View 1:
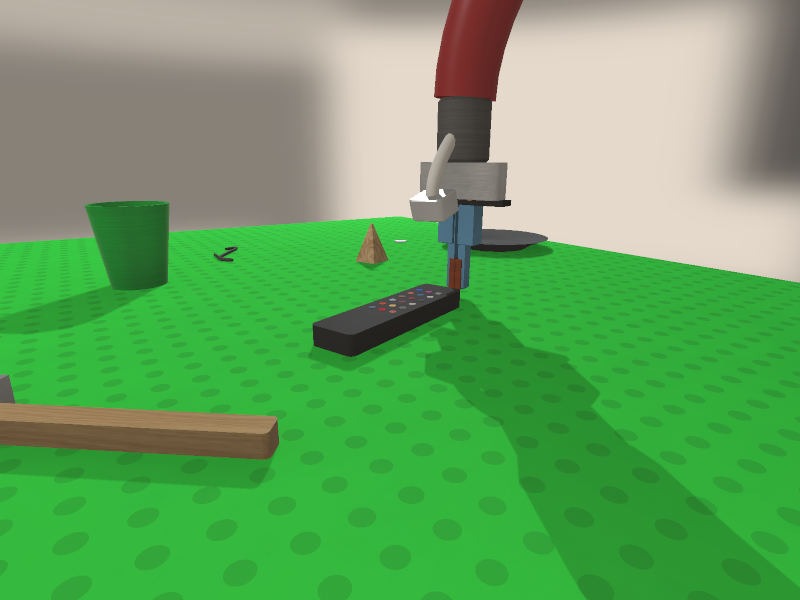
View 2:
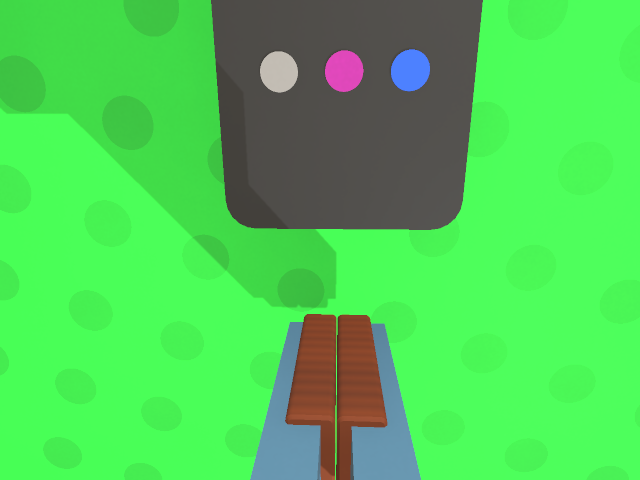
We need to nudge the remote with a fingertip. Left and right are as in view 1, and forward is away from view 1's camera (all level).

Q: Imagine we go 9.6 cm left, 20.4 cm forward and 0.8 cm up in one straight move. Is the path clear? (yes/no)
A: no
